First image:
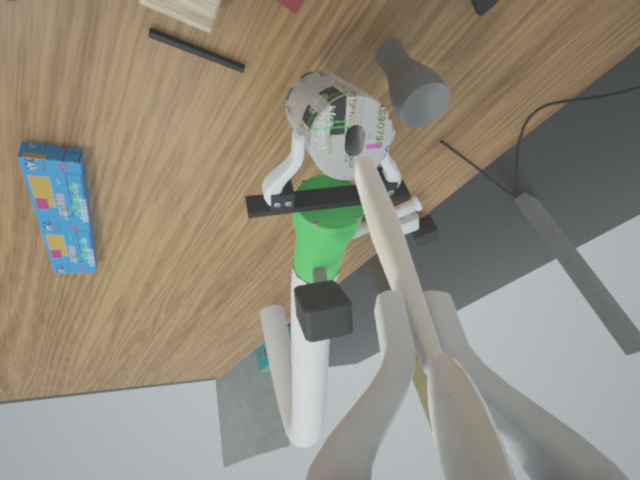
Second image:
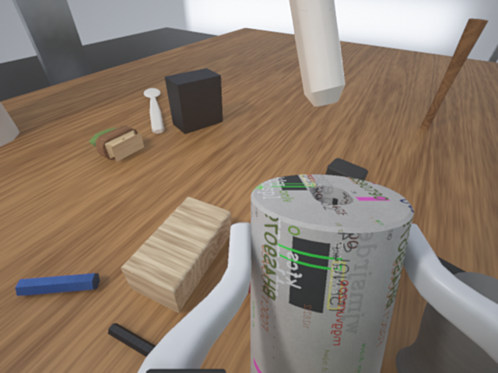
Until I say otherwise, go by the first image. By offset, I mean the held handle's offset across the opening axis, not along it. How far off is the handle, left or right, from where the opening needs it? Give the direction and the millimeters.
6 mm left

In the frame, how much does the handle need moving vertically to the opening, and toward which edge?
4 mm, toward the top edge

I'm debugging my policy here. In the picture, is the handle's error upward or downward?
Downward

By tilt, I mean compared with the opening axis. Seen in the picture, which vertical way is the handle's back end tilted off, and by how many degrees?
Up, 2°

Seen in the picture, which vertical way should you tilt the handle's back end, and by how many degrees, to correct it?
Down, 2°

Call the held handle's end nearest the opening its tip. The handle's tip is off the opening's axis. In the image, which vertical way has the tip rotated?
Down

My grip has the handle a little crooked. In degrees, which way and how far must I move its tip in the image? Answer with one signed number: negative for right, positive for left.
13°

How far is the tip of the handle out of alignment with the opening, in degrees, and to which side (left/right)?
13 degrees, right
